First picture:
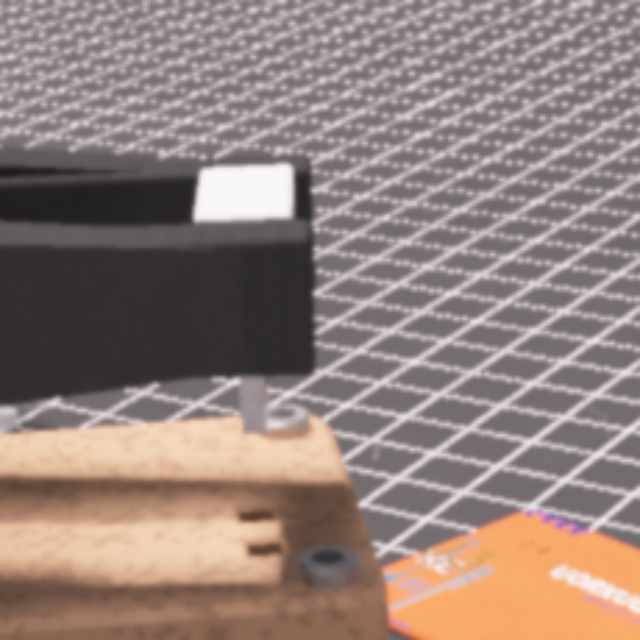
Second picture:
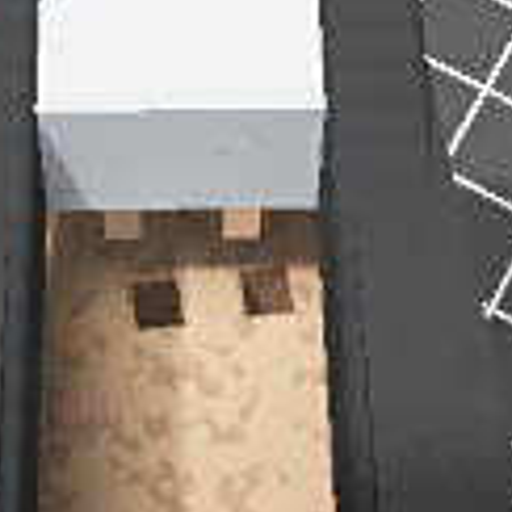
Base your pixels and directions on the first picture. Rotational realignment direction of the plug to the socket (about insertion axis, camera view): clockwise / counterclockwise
counterclockwise
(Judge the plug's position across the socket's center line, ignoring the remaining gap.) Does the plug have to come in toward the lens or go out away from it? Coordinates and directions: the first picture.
in
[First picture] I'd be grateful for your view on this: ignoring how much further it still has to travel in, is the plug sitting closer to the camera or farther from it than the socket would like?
farther
